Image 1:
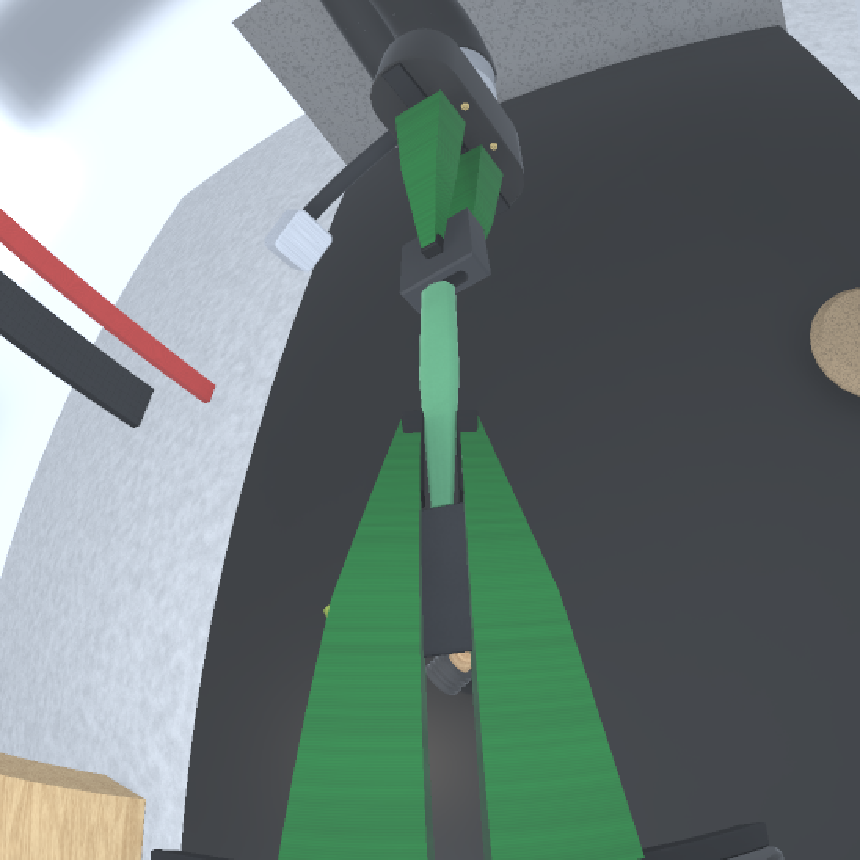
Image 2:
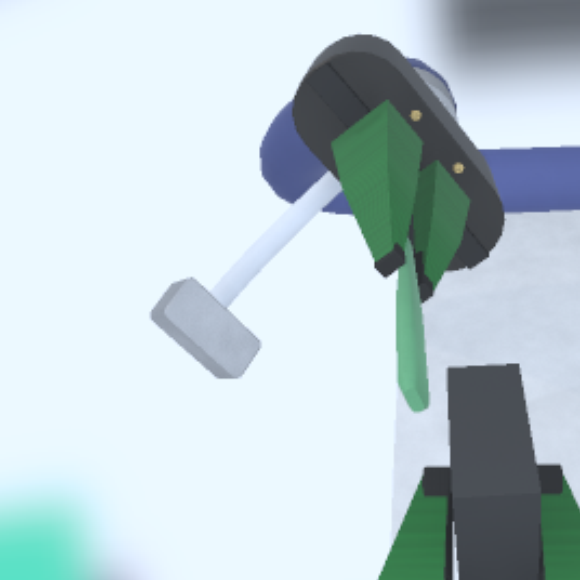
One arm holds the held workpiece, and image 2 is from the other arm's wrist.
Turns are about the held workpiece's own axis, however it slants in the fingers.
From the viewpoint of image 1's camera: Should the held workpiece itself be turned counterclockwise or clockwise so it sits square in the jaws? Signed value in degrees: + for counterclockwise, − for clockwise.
-17.3

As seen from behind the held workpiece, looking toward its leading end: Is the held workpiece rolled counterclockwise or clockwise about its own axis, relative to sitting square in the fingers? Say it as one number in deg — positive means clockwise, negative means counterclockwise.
-17.3
